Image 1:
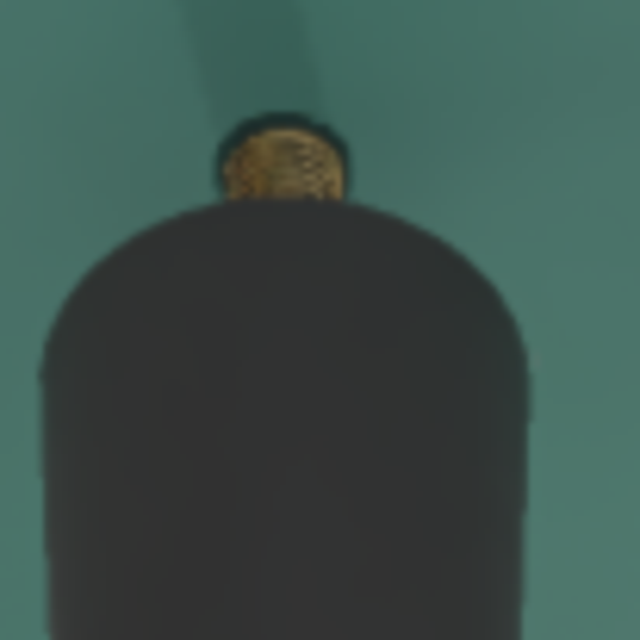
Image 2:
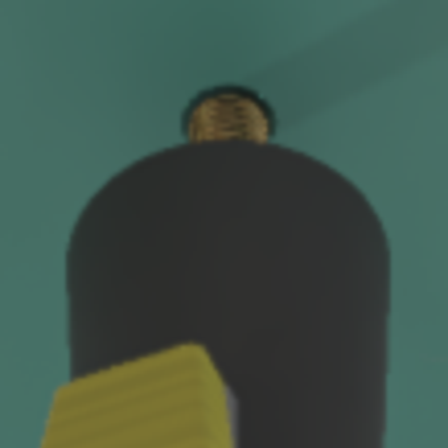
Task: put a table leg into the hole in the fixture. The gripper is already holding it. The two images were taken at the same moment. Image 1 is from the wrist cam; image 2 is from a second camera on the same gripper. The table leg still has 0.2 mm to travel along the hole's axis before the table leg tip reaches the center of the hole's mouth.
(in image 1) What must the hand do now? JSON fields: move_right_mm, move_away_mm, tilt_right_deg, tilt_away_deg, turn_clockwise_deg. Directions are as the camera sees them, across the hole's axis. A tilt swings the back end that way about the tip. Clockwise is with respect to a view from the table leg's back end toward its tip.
{"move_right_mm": 0.0, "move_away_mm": 0.0, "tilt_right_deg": 0, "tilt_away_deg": 0, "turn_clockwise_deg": 0}
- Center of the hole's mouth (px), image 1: (283, 171)
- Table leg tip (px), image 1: (283, 173)
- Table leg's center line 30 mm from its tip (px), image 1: (285, 587)
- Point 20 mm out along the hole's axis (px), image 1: (284, 431)
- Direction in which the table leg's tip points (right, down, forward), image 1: [0.00, -0.51, 0.86]
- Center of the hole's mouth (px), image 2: (228, 123)
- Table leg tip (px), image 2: (228, 125)
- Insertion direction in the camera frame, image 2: [0.00, -0.51, 0.86]
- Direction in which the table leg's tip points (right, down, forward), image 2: [0.00, -0.51, 0.86]
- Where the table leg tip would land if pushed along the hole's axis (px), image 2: (228, 124)
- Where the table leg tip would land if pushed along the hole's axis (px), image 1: (283, 171)
